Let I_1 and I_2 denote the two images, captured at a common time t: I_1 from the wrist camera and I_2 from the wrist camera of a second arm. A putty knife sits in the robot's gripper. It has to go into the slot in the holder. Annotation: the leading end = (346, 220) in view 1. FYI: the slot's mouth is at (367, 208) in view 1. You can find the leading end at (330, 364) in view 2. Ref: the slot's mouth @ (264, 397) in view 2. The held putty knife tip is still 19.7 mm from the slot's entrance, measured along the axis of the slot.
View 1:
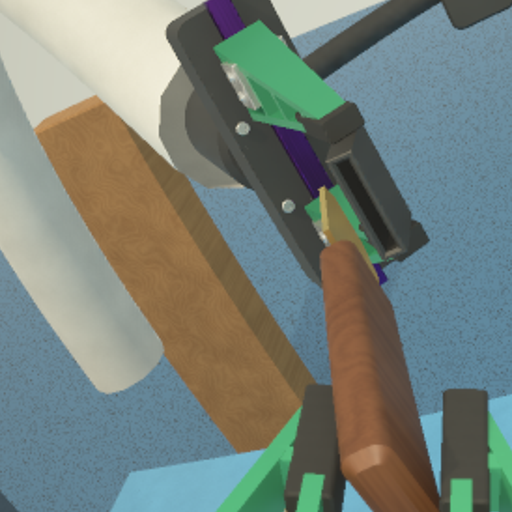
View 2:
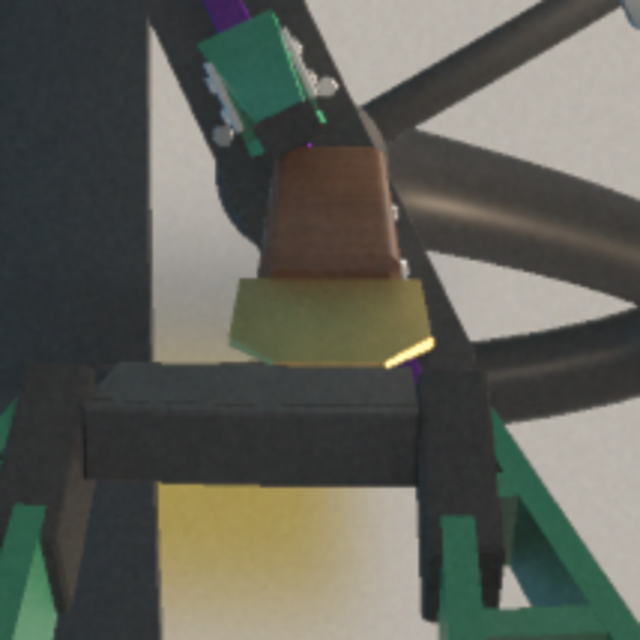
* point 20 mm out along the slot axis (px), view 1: (360, 243)
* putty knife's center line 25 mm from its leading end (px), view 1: (353, 264)
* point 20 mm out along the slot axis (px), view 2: (274, 363)
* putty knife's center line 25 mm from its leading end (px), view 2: (329, 300)
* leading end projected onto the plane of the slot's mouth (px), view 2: (327, 398)
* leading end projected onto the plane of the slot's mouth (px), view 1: (354, 186)

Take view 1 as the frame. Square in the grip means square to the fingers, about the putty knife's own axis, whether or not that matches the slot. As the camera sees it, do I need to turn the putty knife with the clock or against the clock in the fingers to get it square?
with

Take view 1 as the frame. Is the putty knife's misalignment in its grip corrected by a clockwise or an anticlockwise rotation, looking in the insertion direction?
Clockwise

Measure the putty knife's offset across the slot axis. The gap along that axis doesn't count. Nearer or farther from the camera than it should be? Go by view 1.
nearer

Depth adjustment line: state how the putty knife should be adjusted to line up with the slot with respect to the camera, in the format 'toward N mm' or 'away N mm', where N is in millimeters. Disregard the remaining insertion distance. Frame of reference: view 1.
away 5.7 mm

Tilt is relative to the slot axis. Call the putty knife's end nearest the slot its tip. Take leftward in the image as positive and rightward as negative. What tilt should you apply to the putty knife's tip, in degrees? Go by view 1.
-9°

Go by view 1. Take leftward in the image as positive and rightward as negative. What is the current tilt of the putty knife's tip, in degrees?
9°

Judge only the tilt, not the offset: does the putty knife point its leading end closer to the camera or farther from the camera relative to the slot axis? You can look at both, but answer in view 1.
farther

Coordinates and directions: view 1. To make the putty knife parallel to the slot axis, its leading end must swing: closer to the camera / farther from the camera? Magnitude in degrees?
6 degrees closer

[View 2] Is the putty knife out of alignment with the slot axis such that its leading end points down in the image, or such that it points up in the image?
down

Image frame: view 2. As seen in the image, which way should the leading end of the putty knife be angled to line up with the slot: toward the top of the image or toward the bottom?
top
